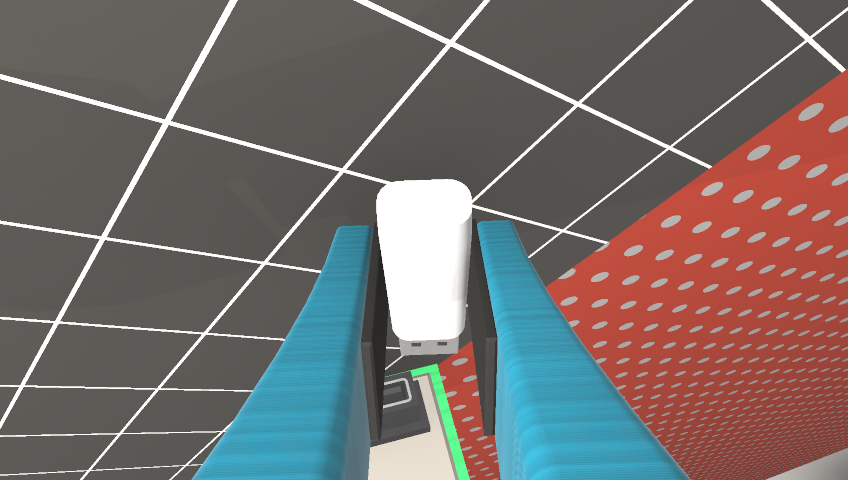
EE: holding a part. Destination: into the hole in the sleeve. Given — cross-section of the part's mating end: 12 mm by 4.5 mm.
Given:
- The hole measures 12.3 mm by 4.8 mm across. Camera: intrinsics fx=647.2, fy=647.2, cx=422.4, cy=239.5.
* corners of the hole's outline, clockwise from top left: (354, 392), (404, 380), (409, 398), (358, 411)

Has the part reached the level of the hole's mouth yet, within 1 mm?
no

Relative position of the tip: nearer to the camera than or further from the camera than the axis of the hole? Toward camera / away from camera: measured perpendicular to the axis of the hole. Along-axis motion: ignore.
further

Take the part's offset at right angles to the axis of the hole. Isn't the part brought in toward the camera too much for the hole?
No

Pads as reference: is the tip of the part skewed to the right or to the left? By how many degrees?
0.0°
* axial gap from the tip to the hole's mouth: 23 mm

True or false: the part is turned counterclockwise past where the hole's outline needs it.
False
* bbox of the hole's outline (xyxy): [354, 380, 409, 411]
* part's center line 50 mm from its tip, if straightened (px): (424, 209)
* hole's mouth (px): (382, 395)
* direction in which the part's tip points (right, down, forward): [0.02, 0.53, 0.85]
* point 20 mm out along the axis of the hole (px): (374, 364)

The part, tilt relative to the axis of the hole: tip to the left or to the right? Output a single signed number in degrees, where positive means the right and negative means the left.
0.0
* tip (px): (429, 344)
